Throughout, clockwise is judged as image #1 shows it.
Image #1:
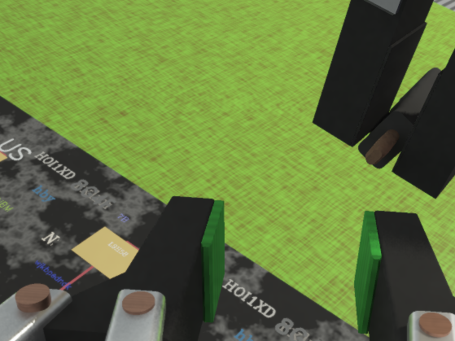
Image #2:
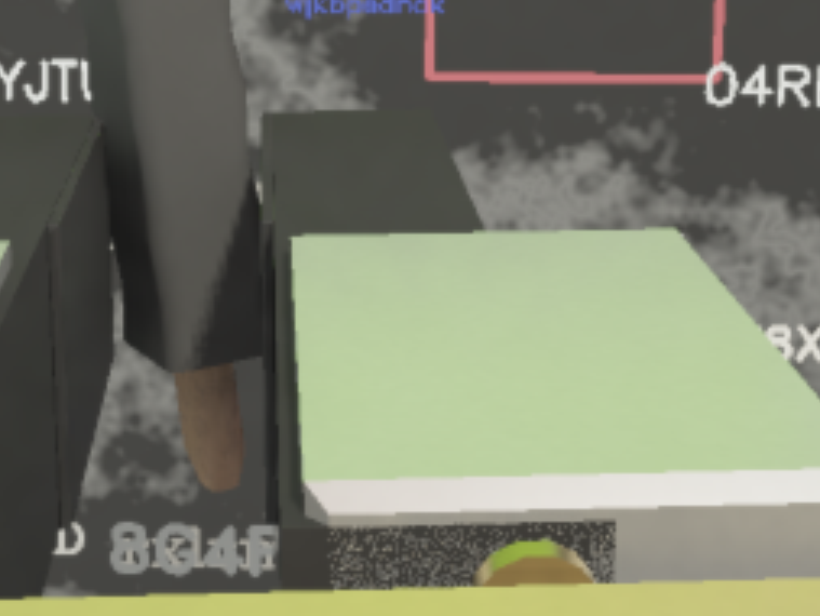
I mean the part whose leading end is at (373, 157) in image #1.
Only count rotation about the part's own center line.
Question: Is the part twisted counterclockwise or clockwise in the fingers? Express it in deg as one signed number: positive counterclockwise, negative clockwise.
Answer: -19
